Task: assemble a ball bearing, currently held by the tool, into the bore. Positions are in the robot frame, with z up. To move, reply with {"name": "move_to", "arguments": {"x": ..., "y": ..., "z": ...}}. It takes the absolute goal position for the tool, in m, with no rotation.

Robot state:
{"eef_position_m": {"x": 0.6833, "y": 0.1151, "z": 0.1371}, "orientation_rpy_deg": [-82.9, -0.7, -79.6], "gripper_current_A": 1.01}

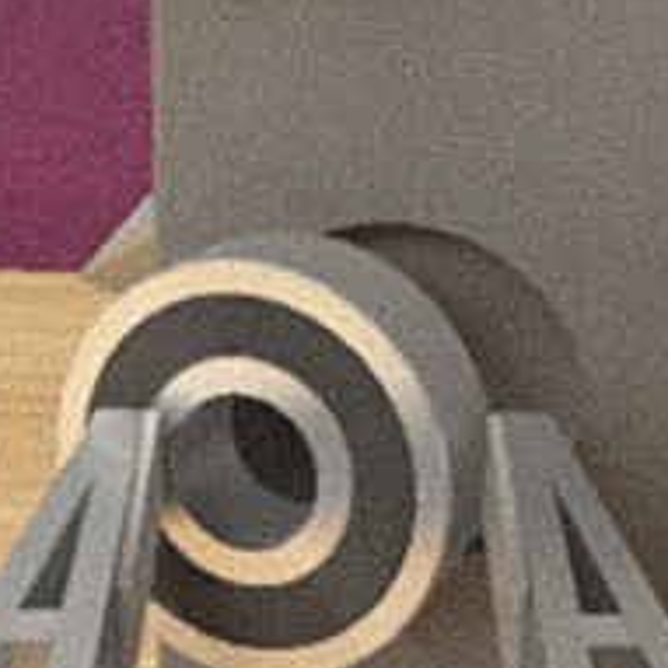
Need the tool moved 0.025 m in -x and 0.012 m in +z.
{"name": "move_to", "arguments": {"x": 0.6583, "y": 0.1151, "z": 0.1491}}
